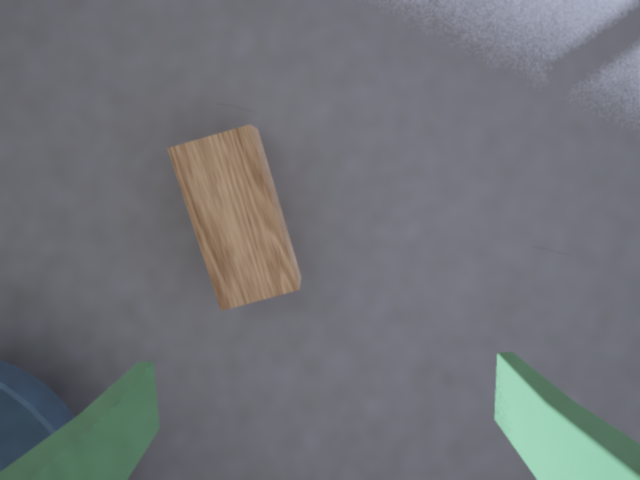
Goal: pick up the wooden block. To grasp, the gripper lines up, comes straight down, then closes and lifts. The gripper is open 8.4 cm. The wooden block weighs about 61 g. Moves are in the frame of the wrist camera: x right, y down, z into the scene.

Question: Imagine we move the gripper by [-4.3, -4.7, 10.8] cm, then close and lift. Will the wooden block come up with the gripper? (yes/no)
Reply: no

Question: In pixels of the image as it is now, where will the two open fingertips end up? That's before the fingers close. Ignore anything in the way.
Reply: [153, 223] and [321, 219]

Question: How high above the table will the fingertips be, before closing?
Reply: 3.2 cm
